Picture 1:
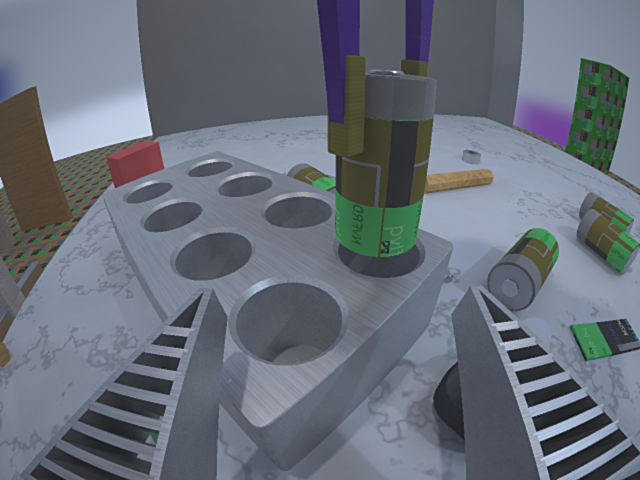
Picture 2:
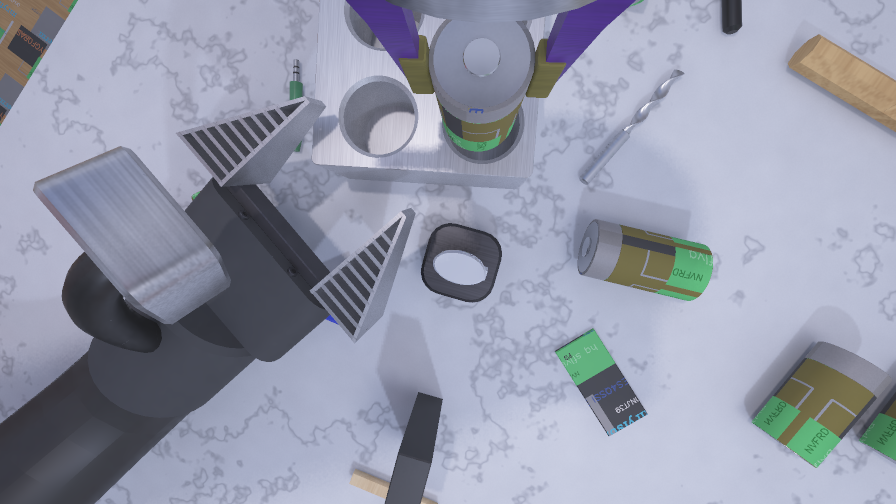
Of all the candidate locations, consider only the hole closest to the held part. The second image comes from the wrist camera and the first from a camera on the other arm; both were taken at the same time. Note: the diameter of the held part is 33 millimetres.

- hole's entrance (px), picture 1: (379, 246)
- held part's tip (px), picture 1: (376, 232)
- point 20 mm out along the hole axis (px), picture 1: (384, 204)
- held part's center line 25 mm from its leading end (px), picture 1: (380, 174)
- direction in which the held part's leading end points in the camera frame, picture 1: [0.02, 0.84, 0.55]
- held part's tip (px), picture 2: (478, 115)
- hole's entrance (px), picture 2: (483, 122)
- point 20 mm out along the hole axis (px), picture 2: (484, 110)
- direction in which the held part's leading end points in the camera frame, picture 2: [0.06, -0.05, 1.00]
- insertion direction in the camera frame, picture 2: [0.06, -0.05, 1.00]
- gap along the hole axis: 0.0078 m
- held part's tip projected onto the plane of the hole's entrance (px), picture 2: (478, 120)
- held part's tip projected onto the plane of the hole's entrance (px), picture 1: (374, 248)

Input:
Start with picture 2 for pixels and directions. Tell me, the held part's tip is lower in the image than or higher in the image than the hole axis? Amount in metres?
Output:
0.0012 m higher
